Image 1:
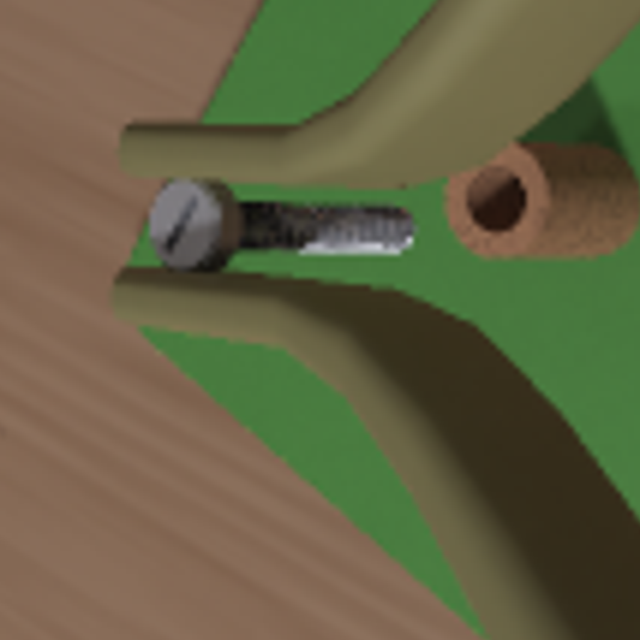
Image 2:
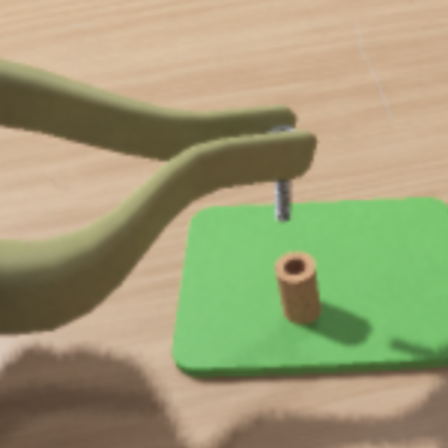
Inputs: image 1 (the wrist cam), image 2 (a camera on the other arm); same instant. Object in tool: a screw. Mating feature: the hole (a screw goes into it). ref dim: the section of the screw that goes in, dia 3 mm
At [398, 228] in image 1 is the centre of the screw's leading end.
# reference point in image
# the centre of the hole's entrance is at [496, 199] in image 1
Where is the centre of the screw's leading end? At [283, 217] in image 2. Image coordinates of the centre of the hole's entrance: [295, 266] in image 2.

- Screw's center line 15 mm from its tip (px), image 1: [238, 225]
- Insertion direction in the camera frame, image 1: [0.61, 0.06, 0.79]
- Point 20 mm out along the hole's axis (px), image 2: [283, 193]
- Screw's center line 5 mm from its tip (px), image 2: [282, 197]
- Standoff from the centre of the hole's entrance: 12.1 mm
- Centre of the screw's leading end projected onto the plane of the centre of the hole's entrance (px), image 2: [290, 260]
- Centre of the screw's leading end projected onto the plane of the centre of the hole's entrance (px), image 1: [495, 228]

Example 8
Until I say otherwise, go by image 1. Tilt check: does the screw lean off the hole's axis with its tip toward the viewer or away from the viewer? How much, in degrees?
Toward, 6°

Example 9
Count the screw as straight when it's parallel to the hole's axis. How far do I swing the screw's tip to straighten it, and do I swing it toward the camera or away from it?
6°, away from the camera
